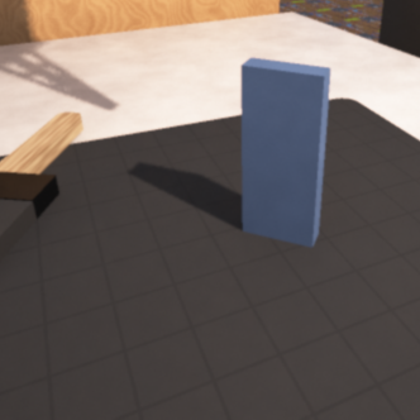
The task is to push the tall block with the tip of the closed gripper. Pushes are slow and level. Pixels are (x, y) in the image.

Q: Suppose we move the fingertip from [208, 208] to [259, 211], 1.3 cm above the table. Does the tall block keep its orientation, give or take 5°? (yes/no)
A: yes
